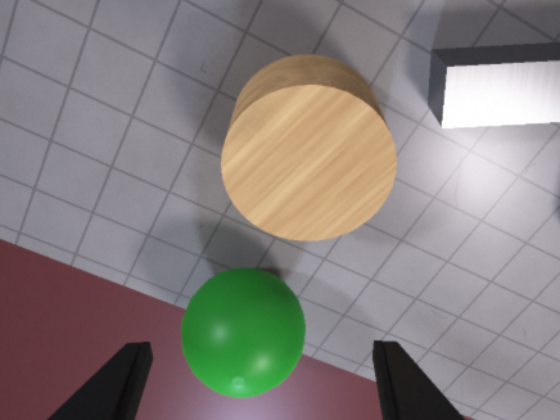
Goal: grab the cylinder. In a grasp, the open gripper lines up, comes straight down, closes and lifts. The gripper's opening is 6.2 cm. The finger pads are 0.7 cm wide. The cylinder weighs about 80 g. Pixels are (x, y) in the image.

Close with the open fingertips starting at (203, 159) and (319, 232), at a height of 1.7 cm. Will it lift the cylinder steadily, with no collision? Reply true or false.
false
